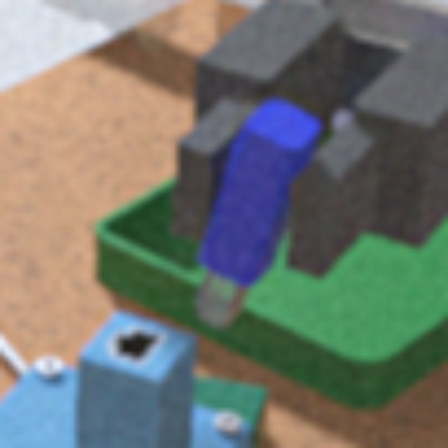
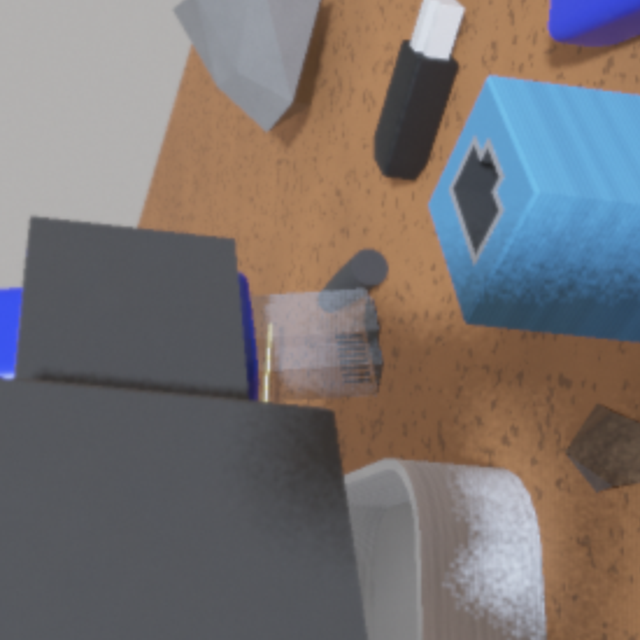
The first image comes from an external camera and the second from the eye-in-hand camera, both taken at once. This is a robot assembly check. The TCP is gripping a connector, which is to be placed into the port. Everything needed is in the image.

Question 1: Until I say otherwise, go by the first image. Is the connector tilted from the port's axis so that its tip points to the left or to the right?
Left
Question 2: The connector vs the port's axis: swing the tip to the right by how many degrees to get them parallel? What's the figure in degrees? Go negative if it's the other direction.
12.6
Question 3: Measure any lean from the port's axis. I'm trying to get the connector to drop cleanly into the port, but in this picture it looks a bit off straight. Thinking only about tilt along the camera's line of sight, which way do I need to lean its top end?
Away from the camera
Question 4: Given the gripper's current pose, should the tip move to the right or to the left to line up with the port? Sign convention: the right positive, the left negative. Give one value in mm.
-18.9
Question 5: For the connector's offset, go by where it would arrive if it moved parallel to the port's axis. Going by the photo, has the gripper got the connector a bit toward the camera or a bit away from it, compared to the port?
A bit away from the camera, 2.6 mm.
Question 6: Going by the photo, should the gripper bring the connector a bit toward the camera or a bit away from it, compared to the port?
A bit toward the camera, 2.6 mm.
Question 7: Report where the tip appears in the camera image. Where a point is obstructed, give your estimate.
(220, 312)
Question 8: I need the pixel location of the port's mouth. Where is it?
(137, 345)
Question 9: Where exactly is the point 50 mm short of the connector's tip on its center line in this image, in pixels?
(277, 142)
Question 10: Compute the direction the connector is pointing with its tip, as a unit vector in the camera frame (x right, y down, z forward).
[-0.21, 0.86, 0.46]
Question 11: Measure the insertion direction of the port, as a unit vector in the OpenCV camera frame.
[0.00, 0.93, 0.37]
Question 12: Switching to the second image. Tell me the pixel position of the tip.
(373, 341)
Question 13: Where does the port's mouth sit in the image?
(474, 199)
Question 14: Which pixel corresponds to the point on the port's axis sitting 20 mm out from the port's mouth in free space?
(314, 180)
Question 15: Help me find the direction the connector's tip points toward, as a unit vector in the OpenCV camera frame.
[1.00, -0.07, -0.05]
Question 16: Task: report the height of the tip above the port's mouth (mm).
9.1 mm
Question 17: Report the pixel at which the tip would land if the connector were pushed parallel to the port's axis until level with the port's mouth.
(443, 348)
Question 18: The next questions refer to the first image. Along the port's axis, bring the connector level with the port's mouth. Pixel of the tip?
(218, 344)
